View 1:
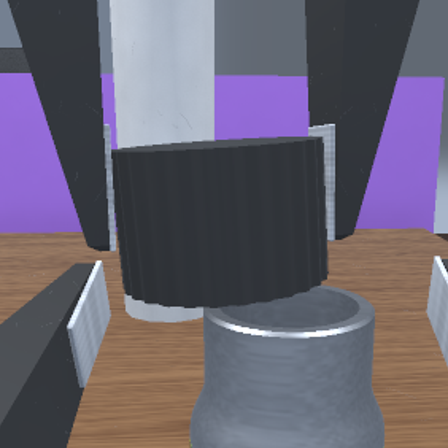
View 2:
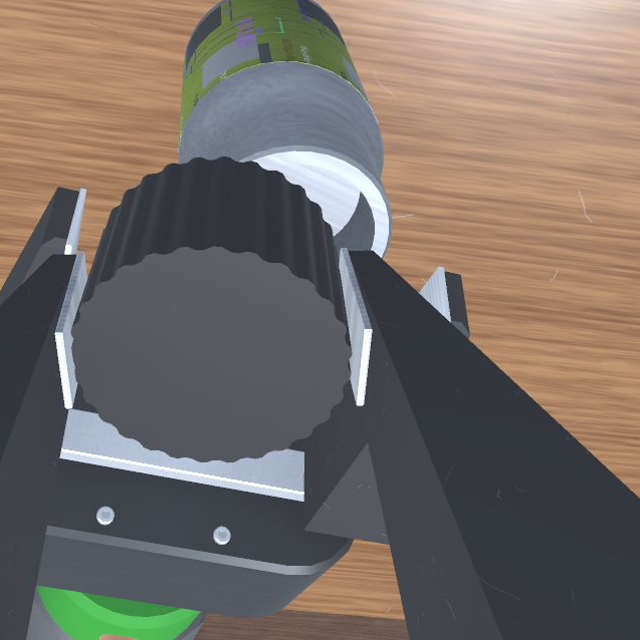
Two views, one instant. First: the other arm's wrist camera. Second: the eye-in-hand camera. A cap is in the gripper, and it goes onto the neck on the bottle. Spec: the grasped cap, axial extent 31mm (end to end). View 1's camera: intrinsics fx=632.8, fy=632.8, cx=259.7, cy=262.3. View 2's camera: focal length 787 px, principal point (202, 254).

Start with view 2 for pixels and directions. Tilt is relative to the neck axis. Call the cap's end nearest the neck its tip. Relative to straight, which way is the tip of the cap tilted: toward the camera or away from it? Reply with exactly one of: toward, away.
away
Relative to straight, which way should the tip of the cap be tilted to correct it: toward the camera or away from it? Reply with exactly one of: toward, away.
toward
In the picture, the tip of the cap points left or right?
right
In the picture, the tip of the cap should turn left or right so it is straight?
left
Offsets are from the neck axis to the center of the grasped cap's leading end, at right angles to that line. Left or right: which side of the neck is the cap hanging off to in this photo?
left
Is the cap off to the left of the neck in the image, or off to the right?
It's off to the left.
